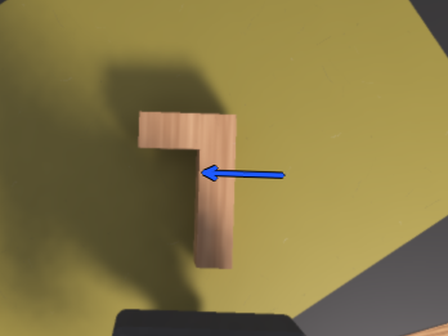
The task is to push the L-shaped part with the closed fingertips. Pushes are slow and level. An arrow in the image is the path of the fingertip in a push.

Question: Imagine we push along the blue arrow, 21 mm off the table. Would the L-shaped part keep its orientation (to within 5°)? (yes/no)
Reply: yes
